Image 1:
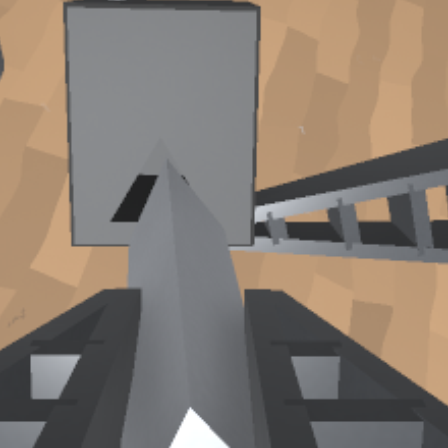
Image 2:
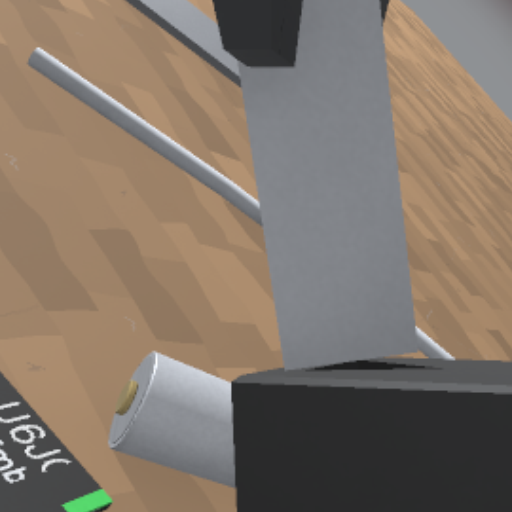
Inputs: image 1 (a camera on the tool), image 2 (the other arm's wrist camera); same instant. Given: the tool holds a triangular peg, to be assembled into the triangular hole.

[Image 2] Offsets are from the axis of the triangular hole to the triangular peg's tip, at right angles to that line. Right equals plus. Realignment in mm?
2.8 mm

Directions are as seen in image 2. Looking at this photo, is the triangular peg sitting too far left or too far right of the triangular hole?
It's sitting too far left.

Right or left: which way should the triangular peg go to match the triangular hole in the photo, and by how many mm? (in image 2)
Right, 2.8 mm

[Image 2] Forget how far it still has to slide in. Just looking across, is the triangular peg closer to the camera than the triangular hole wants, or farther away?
closer

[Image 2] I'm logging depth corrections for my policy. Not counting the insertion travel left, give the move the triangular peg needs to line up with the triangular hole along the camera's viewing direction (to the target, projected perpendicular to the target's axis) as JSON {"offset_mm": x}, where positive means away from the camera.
{"offset_mm": 1.0}

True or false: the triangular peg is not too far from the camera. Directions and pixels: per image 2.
True

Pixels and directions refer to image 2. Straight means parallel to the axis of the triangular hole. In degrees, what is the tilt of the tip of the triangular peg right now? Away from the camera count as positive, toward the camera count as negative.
+2°

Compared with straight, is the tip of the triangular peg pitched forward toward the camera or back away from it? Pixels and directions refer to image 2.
The tip is pitched back away from the camera.

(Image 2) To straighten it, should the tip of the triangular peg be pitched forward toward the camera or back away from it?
The tip should be pitched forward toward the camera.

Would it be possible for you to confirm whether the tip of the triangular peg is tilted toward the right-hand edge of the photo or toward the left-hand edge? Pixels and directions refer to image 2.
It is tilted toward the right-hand edge.

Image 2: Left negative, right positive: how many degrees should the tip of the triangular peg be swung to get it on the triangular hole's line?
-6°
